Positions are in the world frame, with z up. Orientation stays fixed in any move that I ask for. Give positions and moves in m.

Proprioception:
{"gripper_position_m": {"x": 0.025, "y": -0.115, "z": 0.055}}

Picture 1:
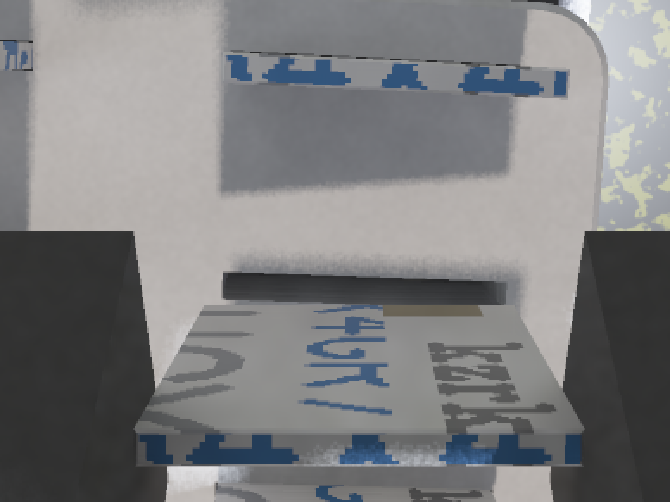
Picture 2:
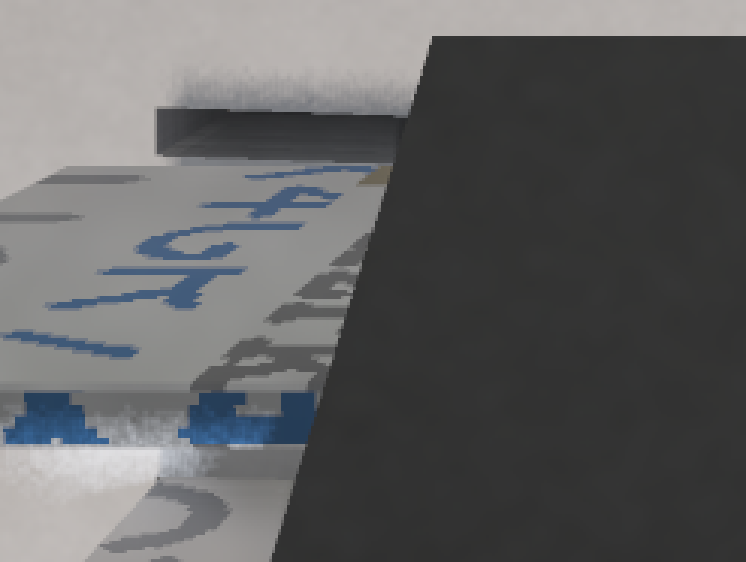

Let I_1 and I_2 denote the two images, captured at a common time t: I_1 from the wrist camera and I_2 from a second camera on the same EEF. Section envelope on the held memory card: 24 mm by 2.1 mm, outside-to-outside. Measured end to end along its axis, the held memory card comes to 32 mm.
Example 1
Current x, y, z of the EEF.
{"x": 0.025, "y": -0.115, "z": 0.055}
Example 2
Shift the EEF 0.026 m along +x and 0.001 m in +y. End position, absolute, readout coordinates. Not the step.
{"x": 0.051, "y": -0.114, "z": 0.055}
